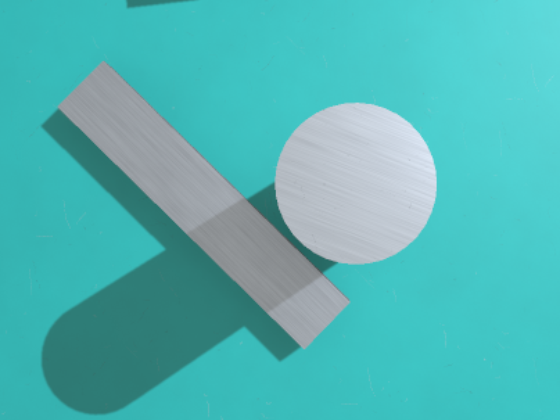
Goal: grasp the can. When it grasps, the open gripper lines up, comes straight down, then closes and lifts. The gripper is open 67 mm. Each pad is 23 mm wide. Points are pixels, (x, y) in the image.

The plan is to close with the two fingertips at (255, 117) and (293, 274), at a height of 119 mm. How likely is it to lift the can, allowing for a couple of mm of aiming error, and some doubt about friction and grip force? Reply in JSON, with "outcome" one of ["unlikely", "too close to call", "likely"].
{"outcome": "unlikely"}
